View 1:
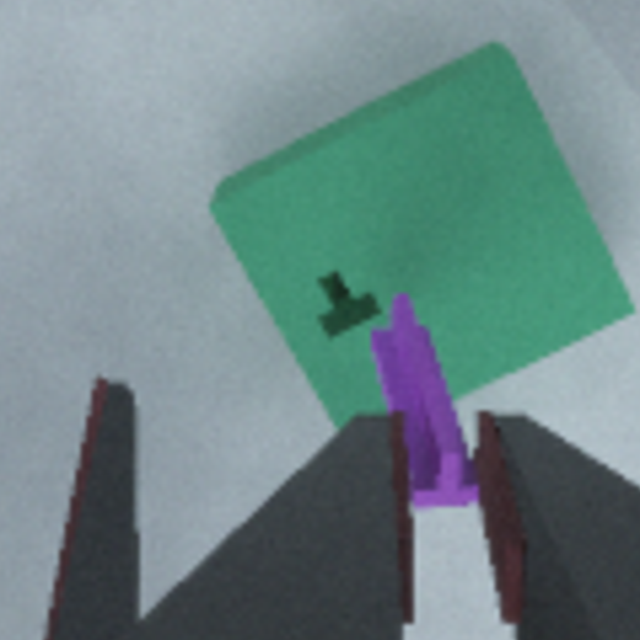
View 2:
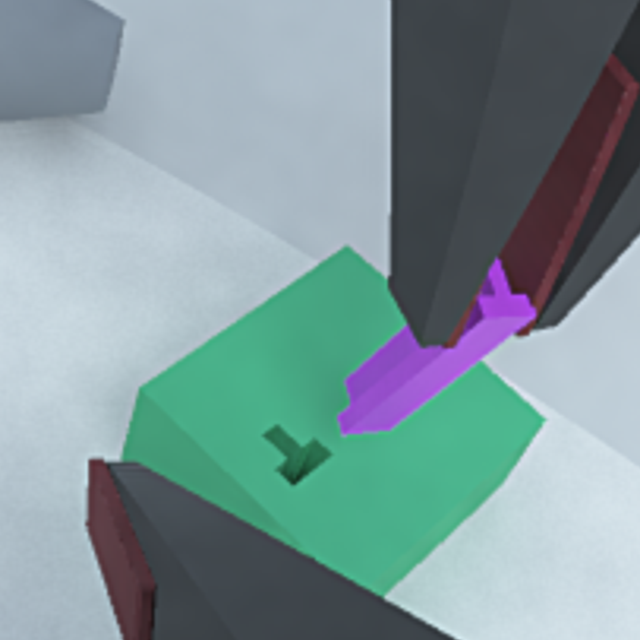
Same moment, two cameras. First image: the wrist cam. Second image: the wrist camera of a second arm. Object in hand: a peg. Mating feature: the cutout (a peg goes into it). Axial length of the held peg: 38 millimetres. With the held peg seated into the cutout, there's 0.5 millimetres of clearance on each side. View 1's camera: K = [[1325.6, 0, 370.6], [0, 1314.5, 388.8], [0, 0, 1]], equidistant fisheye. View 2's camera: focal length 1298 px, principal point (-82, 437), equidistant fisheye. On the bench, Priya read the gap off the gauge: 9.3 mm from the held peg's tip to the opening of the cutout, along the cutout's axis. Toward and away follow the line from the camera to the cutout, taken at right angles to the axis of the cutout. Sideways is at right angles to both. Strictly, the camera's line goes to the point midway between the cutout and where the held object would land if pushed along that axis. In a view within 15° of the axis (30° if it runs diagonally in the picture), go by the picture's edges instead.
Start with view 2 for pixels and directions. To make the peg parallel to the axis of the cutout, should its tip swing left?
No
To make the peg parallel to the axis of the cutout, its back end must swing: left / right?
Left
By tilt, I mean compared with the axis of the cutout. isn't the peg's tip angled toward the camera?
no
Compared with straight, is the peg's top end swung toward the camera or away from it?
The top end is swung toward the camera.
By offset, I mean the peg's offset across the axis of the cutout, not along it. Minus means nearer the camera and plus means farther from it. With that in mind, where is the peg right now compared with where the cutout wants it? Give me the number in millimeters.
+5.4 mm
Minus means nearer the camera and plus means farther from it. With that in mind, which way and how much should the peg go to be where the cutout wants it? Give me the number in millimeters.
-5.4 mm
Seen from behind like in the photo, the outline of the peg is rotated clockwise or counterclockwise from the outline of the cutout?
clockwise
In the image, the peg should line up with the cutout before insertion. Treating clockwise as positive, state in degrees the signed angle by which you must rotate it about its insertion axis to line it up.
-28°
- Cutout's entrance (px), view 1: (341, 300)
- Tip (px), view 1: (399, 319)
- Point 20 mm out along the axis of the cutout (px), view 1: (342, 342)
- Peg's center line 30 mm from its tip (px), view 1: (437, 441)
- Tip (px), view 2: (358, 406)
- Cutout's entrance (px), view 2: (291, 449)
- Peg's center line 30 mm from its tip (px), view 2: (466, 314)
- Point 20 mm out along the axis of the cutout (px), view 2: (327, 367)
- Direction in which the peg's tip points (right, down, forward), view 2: [-0.18, 0.36, 0.92]
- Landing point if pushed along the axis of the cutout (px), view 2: (340, 442)
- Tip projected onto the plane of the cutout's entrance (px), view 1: (396, 300)
